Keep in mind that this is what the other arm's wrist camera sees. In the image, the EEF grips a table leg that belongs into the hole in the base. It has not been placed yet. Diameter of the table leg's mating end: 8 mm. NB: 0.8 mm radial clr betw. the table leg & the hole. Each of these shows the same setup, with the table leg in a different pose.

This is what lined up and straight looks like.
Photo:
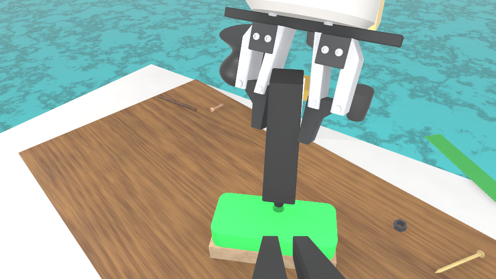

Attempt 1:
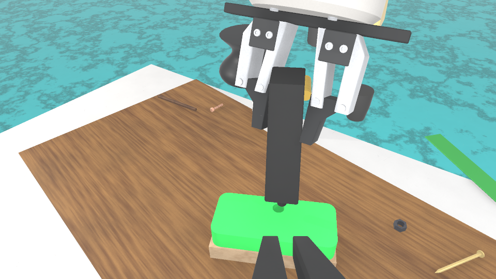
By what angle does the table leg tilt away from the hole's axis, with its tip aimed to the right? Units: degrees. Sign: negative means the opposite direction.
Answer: 1.0
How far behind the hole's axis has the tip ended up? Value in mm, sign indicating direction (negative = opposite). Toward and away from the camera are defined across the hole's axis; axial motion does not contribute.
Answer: -3
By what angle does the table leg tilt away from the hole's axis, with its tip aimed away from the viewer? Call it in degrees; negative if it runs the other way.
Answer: 2.8
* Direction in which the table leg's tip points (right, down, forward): [0.03, 0.76, 0.65]
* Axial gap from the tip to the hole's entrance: 10 mm

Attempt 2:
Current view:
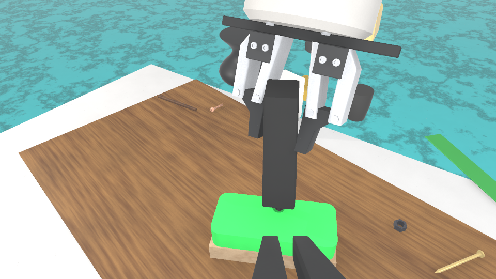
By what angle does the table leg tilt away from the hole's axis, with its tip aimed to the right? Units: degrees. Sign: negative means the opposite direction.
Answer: 1.5
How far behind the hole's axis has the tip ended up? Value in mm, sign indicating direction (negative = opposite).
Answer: 0
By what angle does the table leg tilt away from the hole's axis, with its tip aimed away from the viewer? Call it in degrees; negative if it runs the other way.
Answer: 4.0
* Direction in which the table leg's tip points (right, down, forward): [0.04, 0.74, 0.67]
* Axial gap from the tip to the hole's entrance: 1 mm

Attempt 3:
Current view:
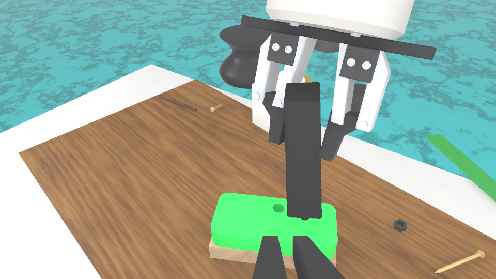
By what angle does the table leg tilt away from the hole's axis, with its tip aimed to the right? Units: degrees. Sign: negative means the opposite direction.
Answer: 5.8
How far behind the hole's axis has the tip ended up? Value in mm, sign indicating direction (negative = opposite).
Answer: -9
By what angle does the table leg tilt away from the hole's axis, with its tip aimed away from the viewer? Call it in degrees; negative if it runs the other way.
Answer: 3.2
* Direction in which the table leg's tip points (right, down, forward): [0.12, 0.76, 0.64]
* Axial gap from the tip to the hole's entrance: 5 mm

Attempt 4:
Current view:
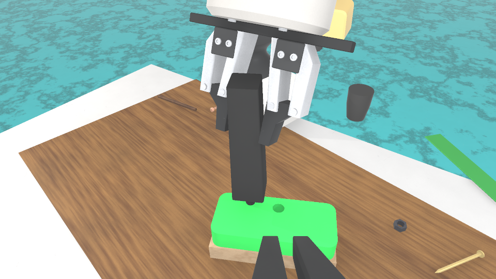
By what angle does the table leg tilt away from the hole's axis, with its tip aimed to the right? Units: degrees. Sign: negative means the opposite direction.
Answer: 1.2
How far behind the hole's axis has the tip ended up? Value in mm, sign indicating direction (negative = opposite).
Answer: 5
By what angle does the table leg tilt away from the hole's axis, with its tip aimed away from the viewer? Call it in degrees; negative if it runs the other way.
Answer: 1.7
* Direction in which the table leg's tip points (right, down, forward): [0.03, 0.77, 0.64]
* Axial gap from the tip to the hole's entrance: 0 mm

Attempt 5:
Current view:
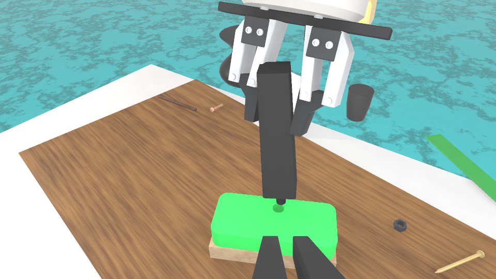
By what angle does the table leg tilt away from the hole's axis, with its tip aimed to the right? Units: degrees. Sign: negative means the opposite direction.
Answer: 5.1
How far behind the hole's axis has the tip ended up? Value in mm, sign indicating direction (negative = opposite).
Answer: 0
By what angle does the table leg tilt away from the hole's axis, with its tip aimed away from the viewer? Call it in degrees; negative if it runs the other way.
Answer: -3.6
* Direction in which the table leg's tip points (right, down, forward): [0.09, 0.83, 0.56]
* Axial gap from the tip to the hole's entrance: 7 mm

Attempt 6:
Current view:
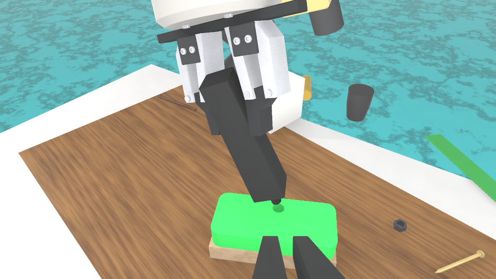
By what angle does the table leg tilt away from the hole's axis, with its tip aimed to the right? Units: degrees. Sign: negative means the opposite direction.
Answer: 21.1
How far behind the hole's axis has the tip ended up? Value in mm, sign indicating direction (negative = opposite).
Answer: -2
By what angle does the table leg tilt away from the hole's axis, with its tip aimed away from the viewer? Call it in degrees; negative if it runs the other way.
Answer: -0.2
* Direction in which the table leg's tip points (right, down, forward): [0.36, 0.76, 0.54]
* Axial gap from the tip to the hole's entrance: 10 mm
